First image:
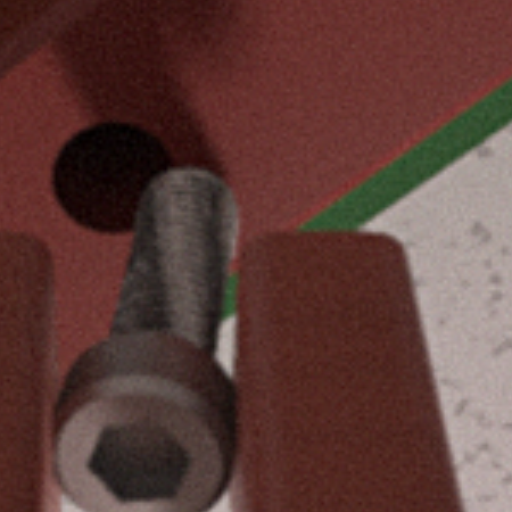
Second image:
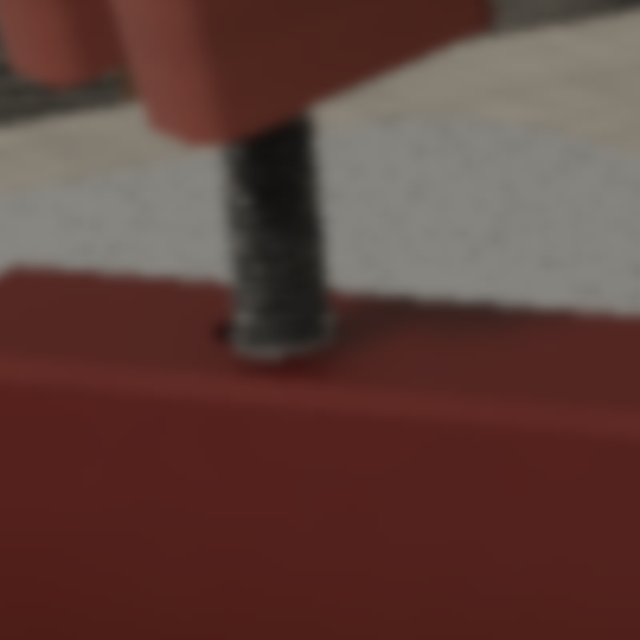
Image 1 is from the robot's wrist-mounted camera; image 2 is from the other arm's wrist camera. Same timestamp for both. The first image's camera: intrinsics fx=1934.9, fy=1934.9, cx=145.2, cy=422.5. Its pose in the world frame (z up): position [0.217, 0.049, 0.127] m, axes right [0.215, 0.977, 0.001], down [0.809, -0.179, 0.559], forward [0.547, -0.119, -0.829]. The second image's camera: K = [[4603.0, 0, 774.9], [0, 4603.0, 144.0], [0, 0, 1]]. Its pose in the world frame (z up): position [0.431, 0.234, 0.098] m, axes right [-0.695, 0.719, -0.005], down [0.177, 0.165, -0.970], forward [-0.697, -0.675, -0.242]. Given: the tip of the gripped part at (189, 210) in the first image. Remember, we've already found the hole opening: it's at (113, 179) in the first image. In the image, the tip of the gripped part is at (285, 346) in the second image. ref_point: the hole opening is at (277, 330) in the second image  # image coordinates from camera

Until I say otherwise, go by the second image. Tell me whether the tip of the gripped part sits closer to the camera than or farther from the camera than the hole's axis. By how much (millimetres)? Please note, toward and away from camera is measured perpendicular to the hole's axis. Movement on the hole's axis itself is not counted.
4.9 mm closer
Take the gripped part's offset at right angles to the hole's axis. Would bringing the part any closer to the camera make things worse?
Yes
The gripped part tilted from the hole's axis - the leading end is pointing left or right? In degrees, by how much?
3° right
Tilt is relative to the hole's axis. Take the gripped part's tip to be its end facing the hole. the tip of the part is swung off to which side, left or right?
right
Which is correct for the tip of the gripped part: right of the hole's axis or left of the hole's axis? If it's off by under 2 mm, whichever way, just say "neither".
neither
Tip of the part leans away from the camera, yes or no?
No
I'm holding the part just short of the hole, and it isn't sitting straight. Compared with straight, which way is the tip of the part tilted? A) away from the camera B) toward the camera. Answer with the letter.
B
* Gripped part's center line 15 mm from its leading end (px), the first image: (163, 341)
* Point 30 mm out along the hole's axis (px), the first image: (105, 471)
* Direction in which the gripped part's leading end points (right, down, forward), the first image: [0.11, -0.56, 0.82]
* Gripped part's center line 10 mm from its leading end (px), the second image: (270, 172)
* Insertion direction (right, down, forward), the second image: [0.01, 0.97, 0.24]
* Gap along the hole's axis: 0.5 mm
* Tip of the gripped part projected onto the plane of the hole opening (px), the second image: (285, 354)
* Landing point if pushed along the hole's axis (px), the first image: (189, 206)
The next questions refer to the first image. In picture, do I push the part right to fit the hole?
No
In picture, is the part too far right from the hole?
Yes
